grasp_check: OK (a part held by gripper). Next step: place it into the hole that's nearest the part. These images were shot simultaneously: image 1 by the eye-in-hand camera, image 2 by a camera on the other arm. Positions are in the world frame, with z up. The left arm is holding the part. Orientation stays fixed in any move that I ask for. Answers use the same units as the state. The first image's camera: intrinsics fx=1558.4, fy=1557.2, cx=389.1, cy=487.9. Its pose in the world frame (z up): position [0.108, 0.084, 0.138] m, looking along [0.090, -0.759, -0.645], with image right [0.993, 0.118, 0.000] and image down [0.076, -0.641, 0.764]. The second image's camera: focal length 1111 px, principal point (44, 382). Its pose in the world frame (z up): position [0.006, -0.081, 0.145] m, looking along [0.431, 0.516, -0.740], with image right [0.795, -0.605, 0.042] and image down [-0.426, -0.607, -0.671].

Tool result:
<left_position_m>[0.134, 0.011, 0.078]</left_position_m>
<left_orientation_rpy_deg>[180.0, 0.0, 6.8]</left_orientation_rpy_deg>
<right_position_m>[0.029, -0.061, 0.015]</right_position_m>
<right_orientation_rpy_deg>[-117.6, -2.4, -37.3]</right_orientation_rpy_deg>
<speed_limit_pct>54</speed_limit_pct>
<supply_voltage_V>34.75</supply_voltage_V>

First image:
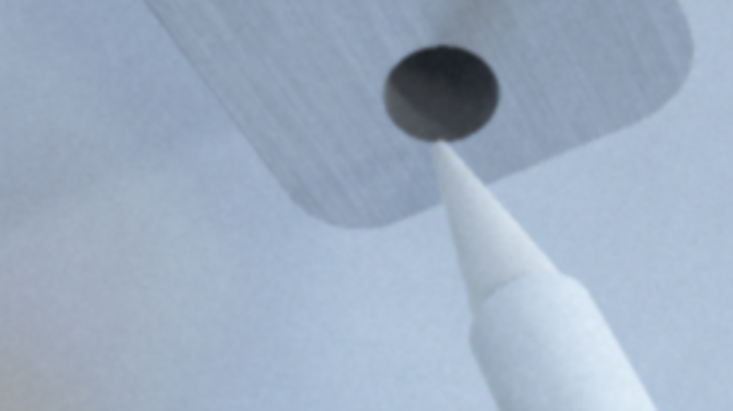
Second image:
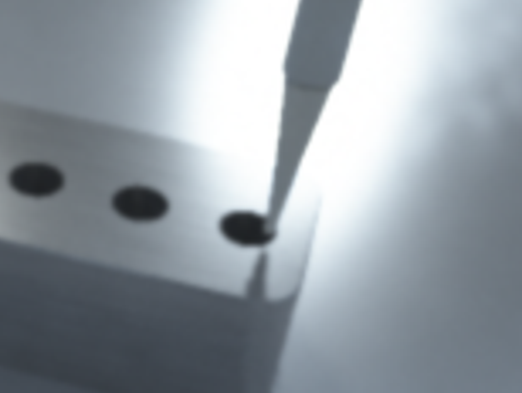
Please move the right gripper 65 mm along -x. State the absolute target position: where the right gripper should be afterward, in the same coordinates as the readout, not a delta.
[-0.036, -0.061, 0.015]
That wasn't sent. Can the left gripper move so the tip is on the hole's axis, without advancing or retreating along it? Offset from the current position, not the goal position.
[0.000, 0.004, 0.000]
